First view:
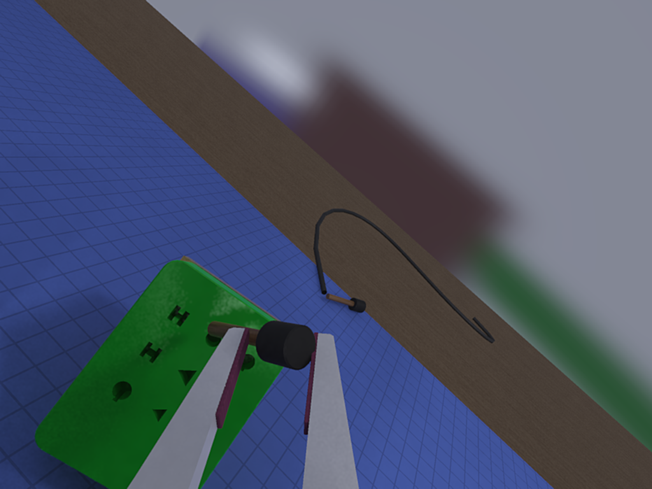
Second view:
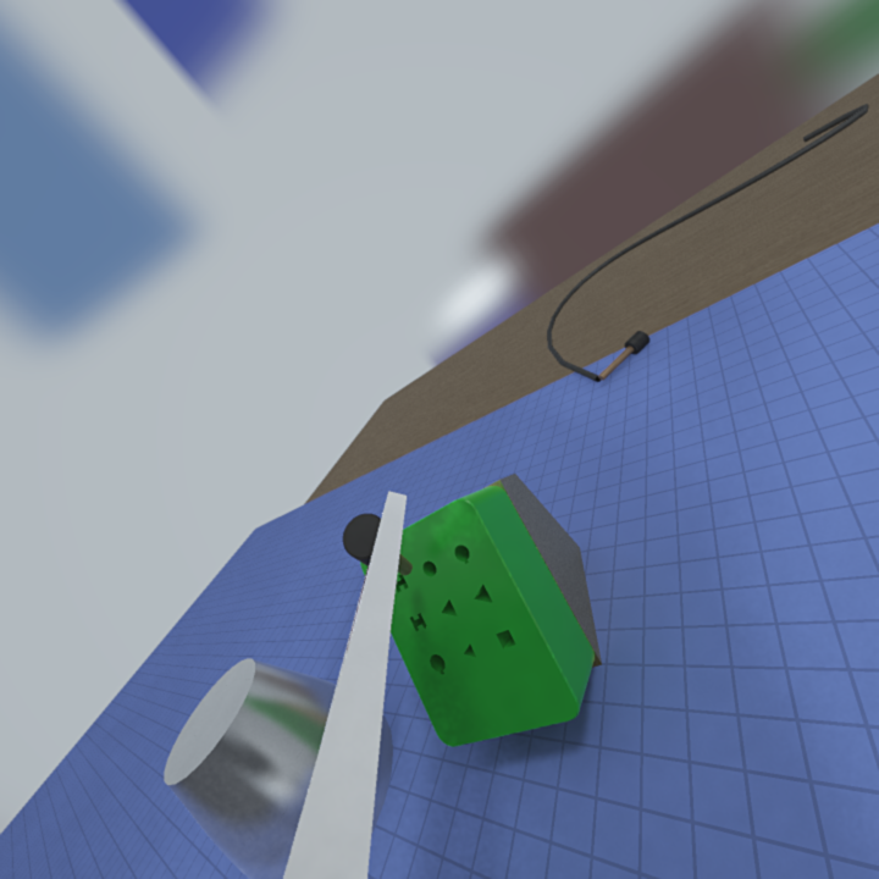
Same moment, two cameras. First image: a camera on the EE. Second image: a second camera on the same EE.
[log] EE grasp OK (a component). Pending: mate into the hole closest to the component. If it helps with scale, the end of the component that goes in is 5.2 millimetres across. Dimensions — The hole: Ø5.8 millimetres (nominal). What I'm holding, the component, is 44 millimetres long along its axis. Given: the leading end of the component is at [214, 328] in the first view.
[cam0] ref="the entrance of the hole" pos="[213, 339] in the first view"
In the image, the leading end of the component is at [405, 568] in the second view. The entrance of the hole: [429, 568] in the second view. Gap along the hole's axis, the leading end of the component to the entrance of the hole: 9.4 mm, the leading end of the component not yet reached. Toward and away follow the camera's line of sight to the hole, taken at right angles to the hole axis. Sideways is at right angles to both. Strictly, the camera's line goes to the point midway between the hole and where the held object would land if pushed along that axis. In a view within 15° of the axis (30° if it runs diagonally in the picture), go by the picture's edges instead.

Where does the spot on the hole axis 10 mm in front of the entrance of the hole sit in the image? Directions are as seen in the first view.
[211, 343]
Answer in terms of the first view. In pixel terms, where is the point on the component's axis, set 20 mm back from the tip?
[248, 335]
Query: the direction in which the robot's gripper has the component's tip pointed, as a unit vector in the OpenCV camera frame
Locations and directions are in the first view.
[-0.73, 0.02, 0.68]
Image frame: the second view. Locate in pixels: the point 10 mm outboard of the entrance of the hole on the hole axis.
[415, 578]
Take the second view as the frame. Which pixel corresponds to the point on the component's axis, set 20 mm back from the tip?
[389, 555]
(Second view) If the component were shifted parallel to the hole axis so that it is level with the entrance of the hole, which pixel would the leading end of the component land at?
[418, 560]
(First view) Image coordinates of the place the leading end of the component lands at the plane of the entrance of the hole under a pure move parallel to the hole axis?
[215, 324]
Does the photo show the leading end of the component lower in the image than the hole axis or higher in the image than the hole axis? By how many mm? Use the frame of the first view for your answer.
5 mm higher
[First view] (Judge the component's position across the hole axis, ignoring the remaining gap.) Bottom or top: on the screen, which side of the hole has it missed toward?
top
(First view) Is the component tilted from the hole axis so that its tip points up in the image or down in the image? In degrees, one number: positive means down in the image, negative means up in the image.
-1
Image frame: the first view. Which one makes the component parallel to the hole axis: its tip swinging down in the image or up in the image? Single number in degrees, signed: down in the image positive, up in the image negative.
1
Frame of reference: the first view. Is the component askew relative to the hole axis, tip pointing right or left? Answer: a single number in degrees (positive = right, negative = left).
-34
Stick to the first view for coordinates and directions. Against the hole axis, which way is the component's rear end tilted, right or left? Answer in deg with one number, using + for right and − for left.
34
